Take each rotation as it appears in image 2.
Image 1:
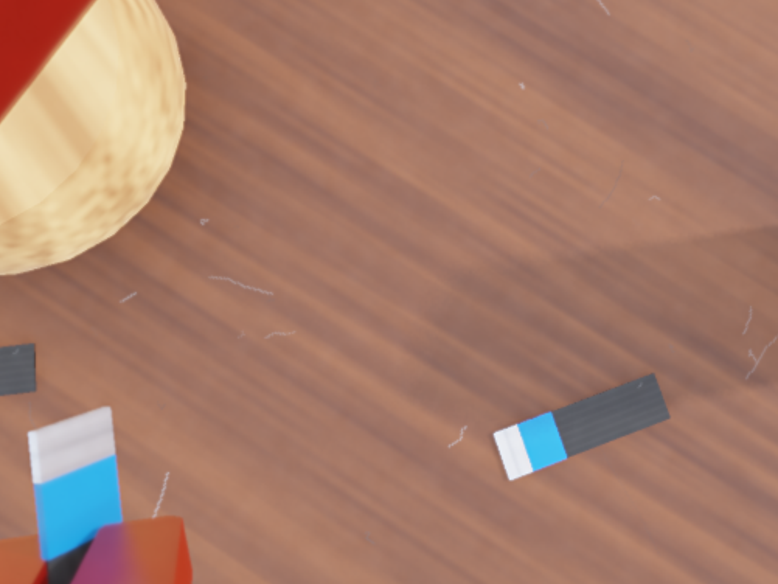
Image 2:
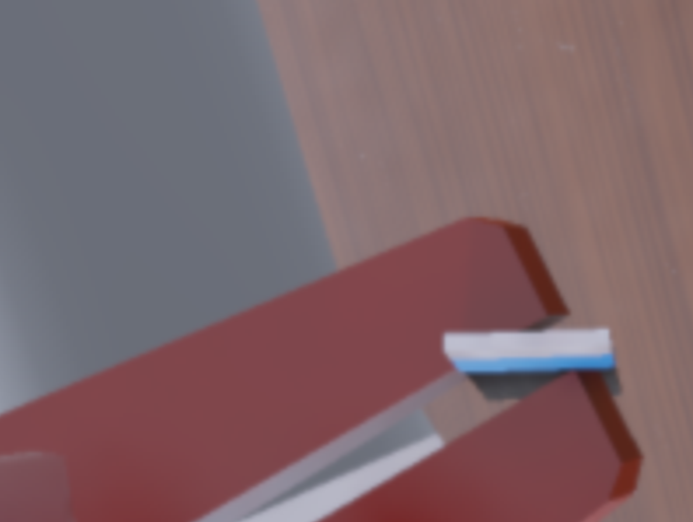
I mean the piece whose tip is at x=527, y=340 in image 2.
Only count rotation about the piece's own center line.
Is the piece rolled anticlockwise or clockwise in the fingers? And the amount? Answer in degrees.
27° clockwise
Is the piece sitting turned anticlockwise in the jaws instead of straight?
No
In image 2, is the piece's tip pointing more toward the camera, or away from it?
Toward
